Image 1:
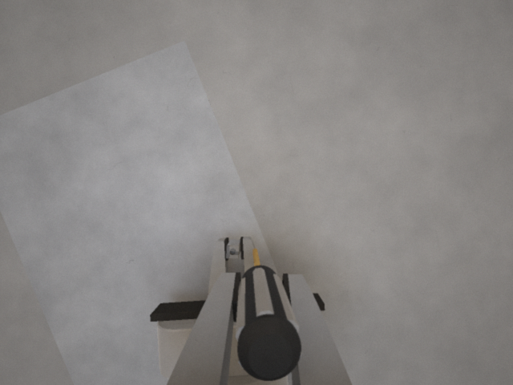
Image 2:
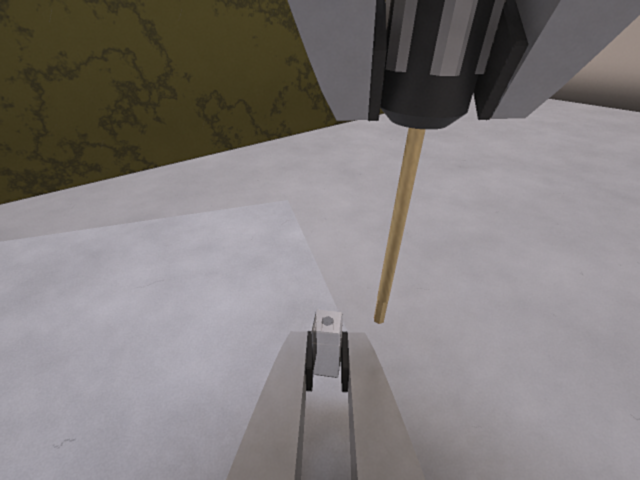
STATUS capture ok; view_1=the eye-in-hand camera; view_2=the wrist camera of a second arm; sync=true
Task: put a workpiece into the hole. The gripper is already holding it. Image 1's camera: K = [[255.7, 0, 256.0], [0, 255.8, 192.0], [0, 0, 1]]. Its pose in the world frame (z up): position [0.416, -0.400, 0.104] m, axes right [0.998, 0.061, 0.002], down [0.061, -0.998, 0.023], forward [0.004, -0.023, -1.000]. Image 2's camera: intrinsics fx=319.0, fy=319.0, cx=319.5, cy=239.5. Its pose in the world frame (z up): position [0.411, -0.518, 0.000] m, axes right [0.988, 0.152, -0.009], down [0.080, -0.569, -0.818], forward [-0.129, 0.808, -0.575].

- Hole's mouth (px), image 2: (327, 321)
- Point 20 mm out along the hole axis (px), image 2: (327, 273)

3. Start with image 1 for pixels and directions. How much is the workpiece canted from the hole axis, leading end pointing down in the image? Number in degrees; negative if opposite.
0

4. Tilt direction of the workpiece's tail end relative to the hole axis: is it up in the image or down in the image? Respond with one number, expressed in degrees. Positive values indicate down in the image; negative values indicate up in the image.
0
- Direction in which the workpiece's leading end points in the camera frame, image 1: [-0.04, -0.02, 1.00]
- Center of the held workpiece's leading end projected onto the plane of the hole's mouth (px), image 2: (378, 320)
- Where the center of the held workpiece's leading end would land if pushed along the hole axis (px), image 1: (255, 250)
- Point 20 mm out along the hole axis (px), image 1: (229, 259)
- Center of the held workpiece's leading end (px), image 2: (378, 320)
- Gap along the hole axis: 0.2 mm
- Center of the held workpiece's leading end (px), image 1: (255, 250)
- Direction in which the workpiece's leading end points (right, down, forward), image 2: [-0.03, 0.82, 0.57]
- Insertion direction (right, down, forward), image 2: [0.01, 0.83, 0.56]
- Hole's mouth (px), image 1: (232, 252)
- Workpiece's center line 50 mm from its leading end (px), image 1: (258, 273)

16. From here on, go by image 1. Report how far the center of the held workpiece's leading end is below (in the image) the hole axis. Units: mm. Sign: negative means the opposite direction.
-1.5

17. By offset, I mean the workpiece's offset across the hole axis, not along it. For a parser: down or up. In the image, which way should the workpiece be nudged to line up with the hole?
down

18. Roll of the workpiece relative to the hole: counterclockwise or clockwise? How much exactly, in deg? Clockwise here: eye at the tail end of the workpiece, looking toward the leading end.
Counterclockwise, 3°

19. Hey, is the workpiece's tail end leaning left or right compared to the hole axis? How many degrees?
Right, 2°

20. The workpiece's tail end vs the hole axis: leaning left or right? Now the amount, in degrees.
Right, 2°
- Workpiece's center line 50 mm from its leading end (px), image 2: (407, 175)

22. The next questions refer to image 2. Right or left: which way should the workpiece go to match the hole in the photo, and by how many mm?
Left, 16.3 mm

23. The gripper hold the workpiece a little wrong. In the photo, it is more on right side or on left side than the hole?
Right side
